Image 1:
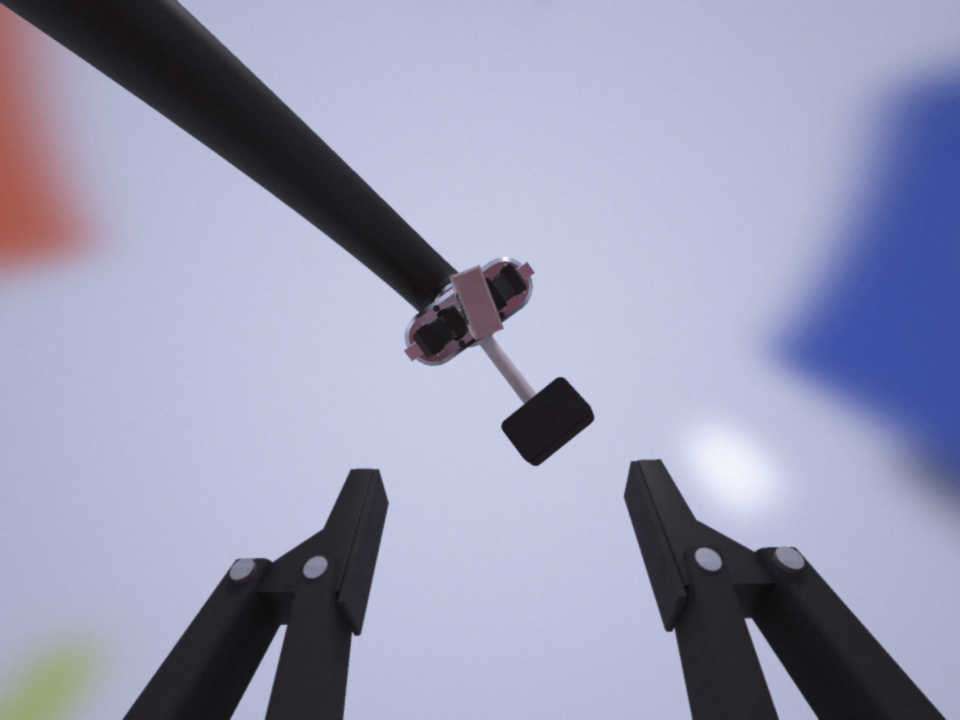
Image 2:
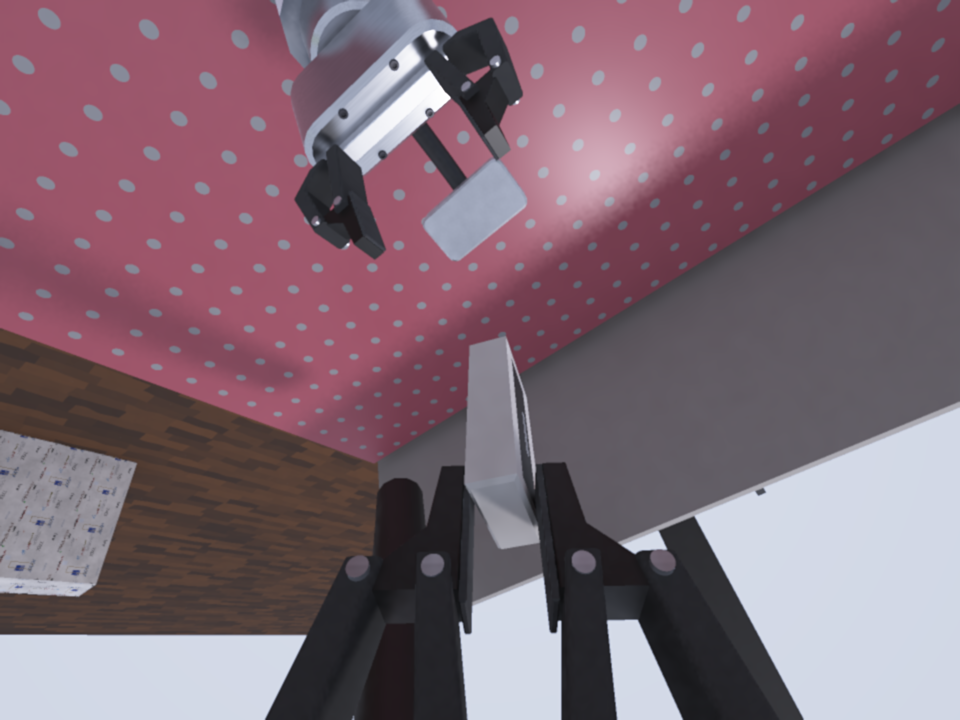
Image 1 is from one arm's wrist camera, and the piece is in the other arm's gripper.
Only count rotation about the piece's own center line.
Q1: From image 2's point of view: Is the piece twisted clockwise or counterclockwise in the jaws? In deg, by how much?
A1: 14.2 deg counterclockwise
